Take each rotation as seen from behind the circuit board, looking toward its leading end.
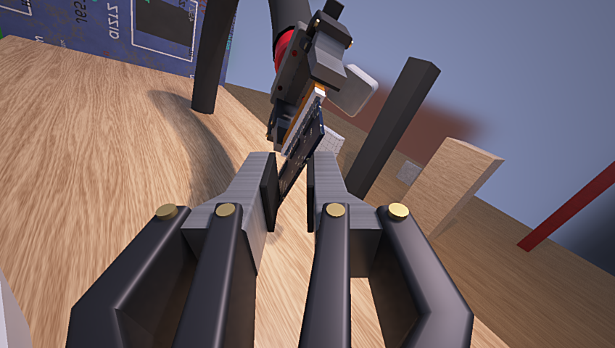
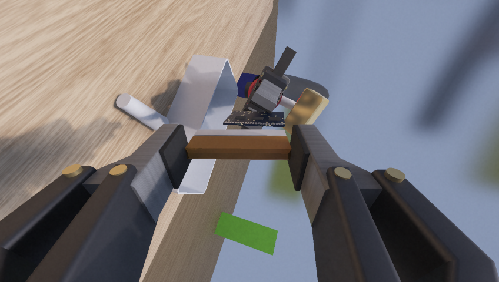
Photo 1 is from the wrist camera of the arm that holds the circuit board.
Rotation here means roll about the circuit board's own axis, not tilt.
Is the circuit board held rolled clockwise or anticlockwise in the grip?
clockwise
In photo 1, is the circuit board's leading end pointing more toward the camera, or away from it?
away
